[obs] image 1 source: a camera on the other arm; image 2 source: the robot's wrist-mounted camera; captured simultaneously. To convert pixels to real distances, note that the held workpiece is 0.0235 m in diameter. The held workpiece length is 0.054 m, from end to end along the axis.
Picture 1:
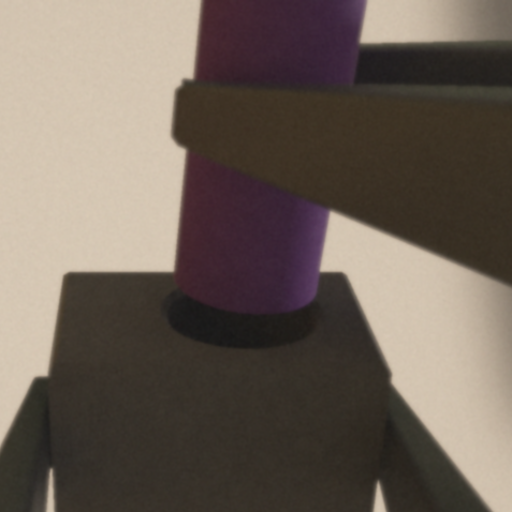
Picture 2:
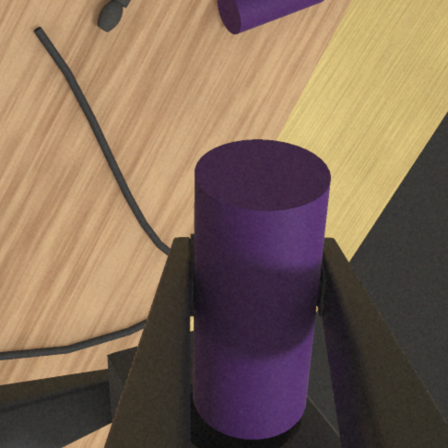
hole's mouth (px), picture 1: (241, 310)
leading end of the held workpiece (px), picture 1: (244, 280)
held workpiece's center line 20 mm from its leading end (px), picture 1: (260, 164)
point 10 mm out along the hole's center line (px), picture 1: (244, 254)
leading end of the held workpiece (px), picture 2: (249, 395)
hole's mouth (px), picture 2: (237, 412)
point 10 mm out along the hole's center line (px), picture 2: (238, 375)
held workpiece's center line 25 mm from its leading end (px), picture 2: (254, 302)
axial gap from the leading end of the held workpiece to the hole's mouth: 4 mm
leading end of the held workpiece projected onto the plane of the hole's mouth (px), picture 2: (249, 410)
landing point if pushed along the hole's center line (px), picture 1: (243, 303)

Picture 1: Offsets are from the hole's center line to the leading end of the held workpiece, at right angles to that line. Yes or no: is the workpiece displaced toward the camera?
No

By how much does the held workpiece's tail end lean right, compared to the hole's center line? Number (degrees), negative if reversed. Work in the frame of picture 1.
4.2

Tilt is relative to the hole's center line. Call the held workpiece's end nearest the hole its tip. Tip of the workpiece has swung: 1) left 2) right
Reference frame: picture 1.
1

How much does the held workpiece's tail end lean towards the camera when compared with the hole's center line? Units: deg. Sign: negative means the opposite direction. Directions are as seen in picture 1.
0.6

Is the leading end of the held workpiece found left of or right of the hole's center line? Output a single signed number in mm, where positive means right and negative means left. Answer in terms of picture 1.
0

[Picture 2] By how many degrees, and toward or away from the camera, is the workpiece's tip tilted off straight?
4.2 degrees, away from the camera.

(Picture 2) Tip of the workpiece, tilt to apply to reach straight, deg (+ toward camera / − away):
4.2°
